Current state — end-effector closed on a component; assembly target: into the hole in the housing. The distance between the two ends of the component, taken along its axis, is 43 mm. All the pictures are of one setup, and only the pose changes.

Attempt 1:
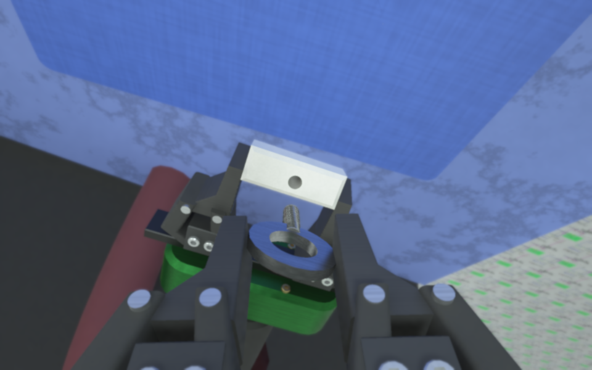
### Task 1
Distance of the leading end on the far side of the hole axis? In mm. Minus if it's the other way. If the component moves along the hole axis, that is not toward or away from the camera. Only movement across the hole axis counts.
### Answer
3.3
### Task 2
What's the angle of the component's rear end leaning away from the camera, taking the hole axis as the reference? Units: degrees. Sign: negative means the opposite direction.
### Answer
0
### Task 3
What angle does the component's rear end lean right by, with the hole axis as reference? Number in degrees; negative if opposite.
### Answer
0
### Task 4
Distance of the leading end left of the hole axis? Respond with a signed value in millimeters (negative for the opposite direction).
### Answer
2.1
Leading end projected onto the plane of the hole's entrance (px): (290, 189)

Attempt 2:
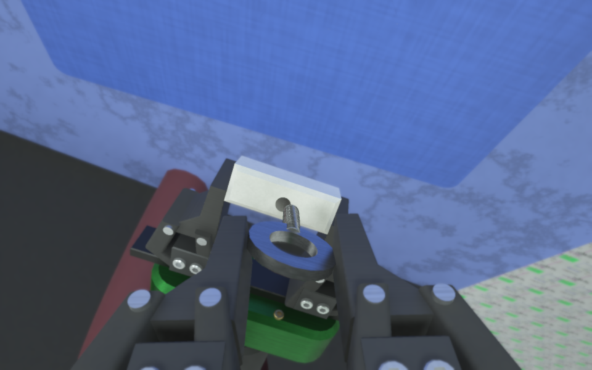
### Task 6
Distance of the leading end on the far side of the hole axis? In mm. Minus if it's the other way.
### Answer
-1.4
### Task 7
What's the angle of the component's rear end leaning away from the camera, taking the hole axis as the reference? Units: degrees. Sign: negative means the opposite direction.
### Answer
-1
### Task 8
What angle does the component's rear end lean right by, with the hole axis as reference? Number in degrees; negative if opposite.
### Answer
4
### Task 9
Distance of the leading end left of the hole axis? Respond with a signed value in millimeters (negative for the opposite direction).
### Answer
-3.5
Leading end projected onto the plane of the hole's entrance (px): (292, 203)

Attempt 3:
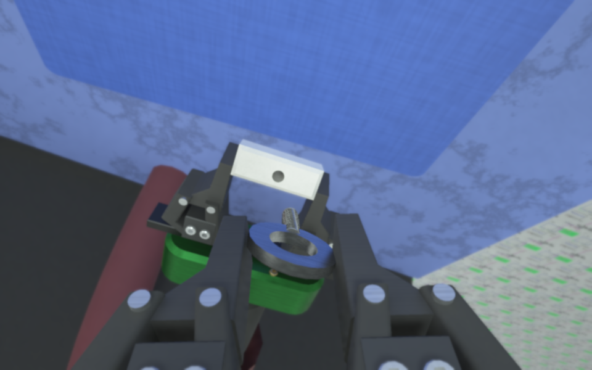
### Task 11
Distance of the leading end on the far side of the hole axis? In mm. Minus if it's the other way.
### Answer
0.5
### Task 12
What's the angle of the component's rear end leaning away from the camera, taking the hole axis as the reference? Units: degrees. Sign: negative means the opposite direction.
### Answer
-3
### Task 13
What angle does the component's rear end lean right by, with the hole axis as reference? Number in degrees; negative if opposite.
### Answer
1
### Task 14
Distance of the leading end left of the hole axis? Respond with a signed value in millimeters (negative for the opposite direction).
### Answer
-5.7
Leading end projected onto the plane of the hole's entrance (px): (289, 178)

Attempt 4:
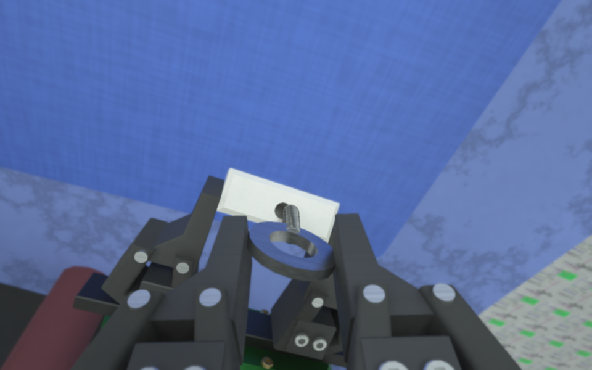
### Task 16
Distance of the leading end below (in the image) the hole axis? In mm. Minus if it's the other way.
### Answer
0.3
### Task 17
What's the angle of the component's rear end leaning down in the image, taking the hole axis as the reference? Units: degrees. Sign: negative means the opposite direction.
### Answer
17
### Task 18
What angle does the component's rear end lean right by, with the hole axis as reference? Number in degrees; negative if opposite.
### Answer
-11
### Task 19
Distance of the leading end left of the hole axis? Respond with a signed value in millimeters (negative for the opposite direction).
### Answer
-2.9
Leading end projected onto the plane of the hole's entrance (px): (290, 211)

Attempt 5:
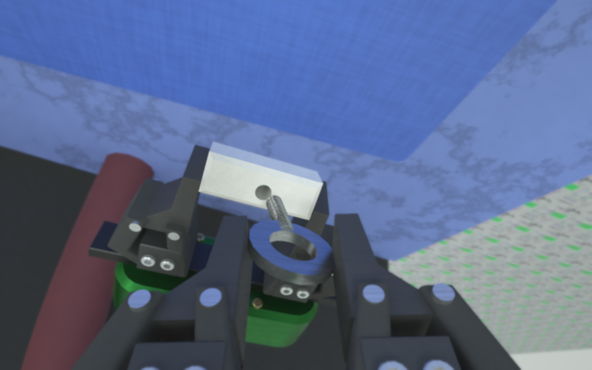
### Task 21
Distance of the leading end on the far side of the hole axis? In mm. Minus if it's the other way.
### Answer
1.9
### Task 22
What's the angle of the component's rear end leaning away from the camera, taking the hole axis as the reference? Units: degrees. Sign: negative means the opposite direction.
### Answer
6
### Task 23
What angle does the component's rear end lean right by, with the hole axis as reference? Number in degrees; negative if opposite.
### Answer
6
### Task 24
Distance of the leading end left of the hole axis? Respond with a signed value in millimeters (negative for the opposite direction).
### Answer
-3.4
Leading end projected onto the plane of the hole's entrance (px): (273, 196)

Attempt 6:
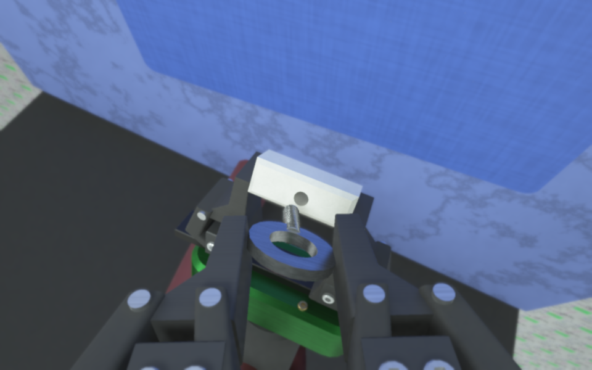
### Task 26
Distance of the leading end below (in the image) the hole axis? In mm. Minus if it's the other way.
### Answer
0.0
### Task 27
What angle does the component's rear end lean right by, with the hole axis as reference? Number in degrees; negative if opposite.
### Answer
17
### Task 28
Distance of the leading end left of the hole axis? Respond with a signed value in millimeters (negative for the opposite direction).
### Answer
0.1
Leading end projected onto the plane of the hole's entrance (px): (300, 198)

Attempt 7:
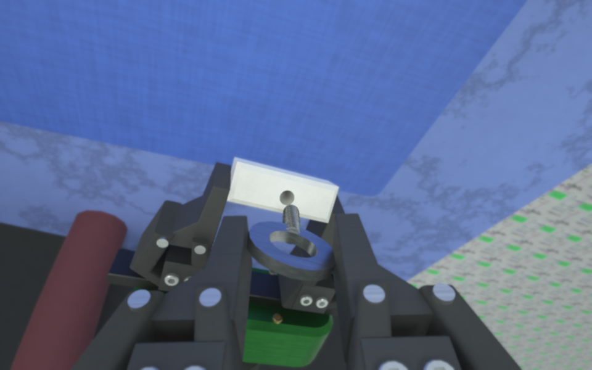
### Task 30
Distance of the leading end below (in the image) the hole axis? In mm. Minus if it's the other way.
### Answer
1.9
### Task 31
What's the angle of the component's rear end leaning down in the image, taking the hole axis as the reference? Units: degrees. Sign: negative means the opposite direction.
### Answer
5
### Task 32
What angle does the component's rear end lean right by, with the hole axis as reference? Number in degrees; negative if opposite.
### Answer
-12
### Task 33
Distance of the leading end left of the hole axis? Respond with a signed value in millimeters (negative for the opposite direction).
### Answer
1.5
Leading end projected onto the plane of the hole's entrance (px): (283, 202)

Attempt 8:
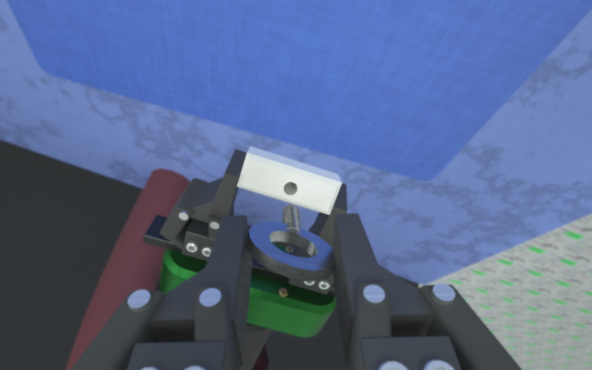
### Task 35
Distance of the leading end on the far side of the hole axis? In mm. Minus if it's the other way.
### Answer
0.0
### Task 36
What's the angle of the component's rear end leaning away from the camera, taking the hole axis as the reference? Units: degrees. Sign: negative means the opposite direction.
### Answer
0
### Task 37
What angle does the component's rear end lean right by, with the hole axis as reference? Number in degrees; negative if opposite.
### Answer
0
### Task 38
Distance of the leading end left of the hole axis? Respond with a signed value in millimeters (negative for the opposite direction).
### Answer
0.0
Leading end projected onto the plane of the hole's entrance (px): (290, 188)
